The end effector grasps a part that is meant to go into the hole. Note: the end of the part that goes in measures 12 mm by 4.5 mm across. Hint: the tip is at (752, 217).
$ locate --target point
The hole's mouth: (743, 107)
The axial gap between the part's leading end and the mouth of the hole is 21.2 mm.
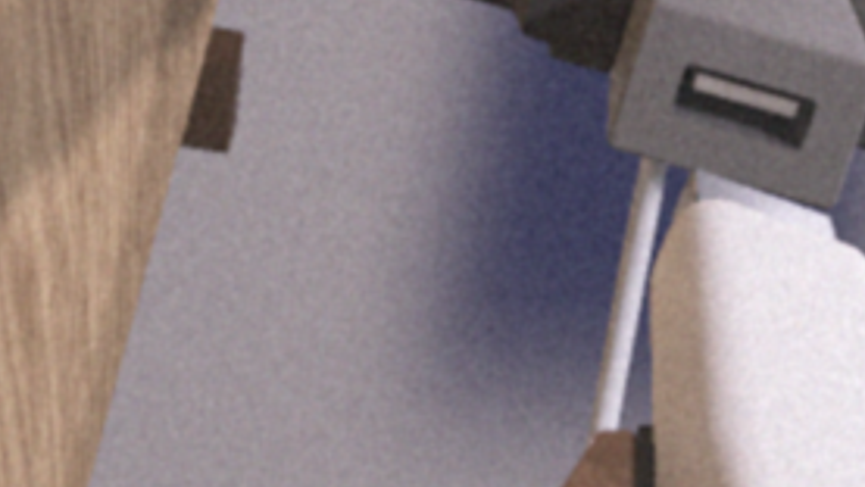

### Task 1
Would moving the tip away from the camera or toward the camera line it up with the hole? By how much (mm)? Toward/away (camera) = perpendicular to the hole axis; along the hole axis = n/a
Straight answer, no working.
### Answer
1.7 mm toward
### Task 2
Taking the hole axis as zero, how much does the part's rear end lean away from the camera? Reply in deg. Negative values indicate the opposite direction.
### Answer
0.0
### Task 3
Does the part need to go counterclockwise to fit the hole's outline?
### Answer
Yes
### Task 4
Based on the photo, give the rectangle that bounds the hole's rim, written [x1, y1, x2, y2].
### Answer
[668, 61, 818, 152]
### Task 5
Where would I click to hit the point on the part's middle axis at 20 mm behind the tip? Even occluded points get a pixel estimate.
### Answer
(770, 330)
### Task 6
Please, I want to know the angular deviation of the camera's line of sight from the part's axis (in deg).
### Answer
22.8
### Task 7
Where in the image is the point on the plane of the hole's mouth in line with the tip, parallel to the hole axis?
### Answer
(737, 126)
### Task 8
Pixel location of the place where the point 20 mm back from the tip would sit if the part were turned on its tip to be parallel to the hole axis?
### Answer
(770, 330)
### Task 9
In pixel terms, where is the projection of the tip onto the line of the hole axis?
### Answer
(759, 195)
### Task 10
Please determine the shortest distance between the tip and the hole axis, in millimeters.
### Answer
1.9
